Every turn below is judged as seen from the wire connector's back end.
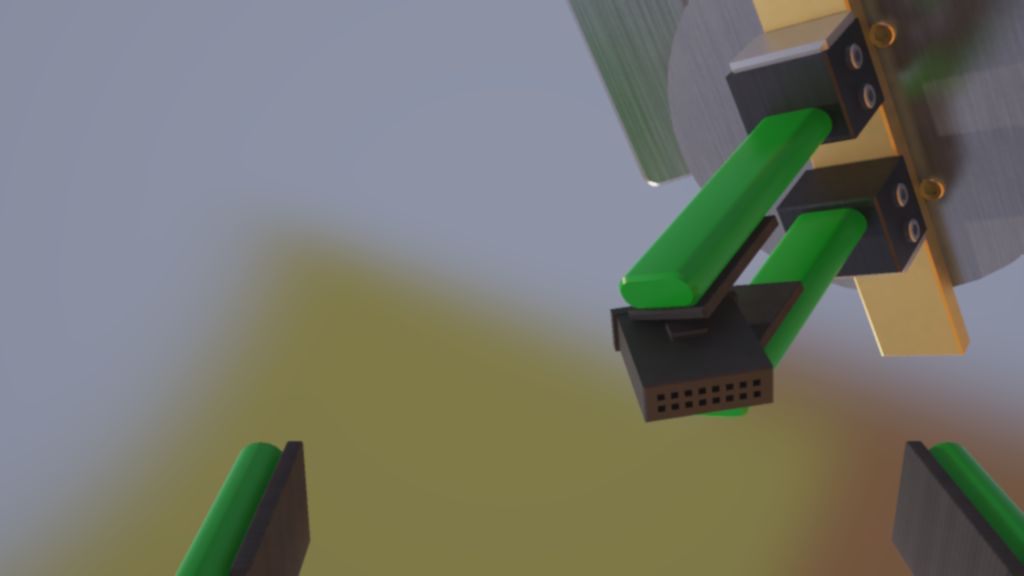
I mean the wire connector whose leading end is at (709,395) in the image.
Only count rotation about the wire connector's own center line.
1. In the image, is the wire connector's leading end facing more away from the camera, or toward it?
toward

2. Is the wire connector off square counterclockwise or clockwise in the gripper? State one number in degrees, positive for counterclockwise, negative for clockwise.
18
